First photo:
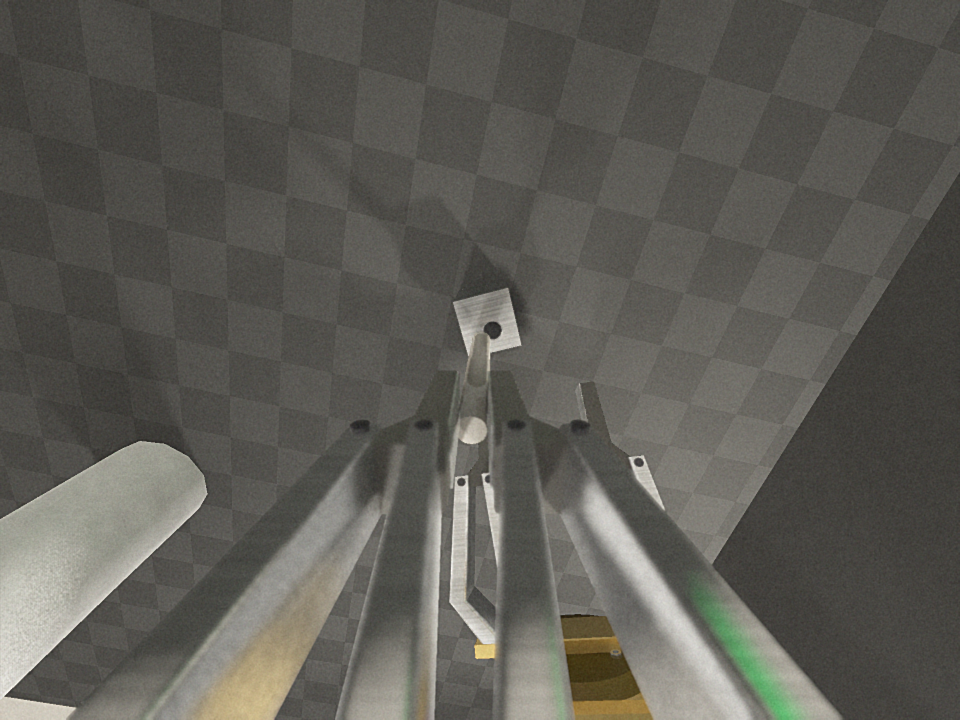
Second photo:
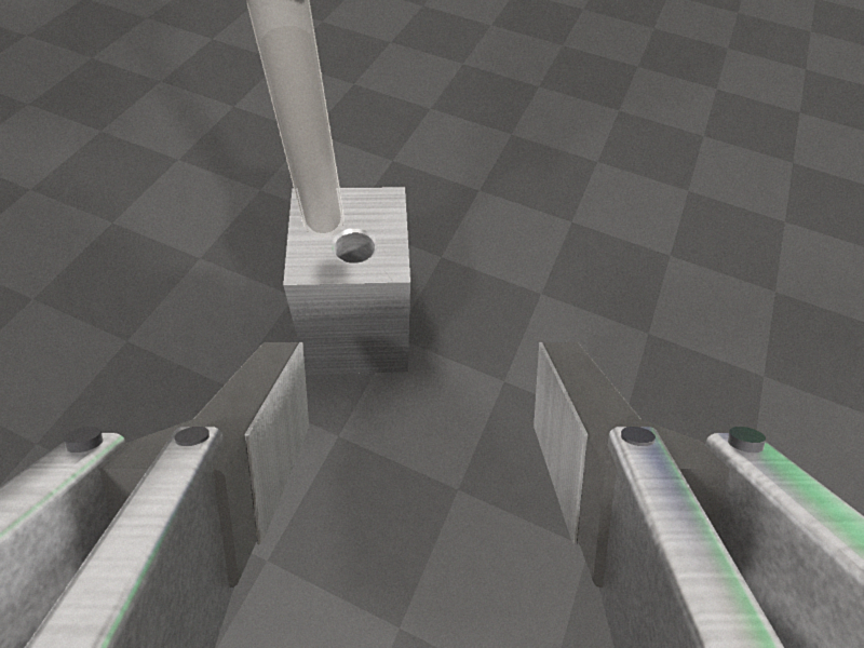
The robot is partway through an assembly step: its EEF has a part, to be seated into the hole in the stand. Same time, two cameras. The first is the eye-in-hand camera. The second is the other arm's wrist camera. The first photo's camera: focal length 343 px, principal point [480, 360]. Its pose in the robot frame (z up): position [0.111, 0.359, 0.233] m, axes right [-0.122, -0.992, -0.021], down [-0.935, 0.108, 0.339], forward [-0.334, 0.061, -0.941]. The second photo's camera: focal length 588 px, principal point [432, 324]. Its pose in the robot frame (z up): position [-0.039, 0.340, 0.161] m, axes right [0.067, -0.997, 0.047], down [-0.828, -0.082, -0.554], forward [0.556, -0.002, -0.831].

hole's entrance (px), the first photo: [492, 330]
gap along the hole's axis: 9 mm

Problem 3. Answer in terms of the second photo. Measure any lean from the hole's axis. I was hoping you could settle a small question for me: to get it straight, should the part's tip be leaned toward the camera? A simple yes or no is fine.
Yes

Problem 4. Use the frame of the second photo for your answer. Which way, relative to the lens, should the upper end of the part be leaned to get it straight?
Away from the lens
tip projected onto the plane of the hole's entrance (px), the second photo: [328, 248]
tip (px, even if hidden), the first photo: [481, 339]
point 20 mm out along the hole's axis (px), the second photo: [348, 187]
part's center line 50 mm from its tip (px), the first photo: [476, 380]
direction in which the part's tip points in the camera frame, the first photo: [0.04, -0.38, 0.92]

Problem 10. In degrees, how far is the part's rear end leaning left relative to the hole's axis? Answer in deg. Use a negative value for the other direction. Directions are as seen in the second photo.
2

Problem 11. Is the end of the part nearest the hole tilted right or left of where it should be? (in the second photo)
right
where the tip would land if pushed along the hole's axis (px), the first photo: [481, 335]
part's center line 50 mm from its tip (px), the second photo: [283, 27]
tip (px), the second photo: [324, 223]
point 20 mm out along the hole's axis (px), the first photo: [493, 341]
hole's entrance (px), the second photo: [354, 245]

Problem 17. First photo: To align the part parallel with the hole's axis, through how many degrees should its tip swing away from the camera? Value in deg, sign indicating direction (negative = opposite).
3
